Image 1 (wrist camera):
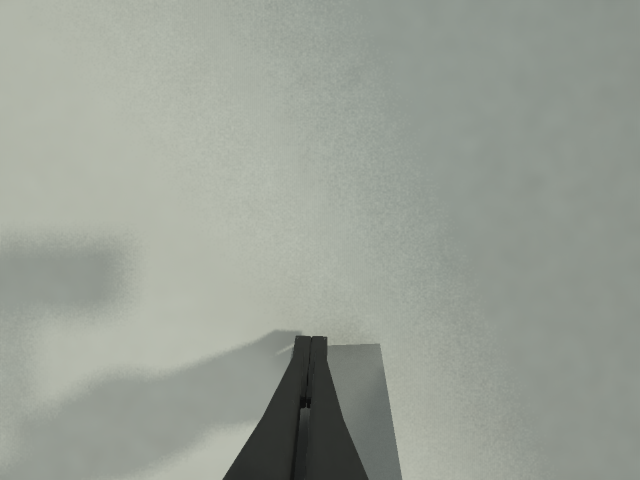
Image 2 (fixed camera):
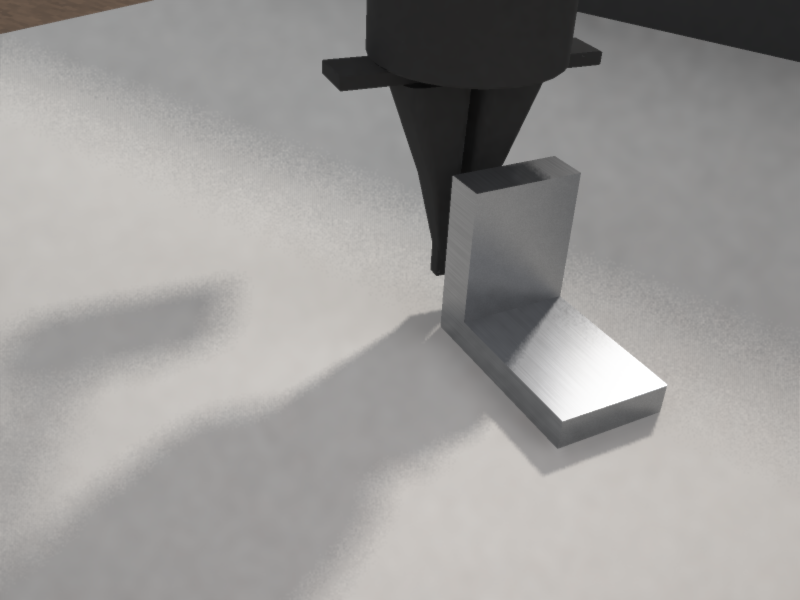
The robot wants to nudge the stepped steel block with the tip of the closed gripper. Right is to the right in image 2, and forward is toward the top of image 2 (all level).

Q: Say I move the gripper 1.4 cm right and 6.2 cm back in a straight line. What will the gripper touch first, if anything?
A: The stepped steel block
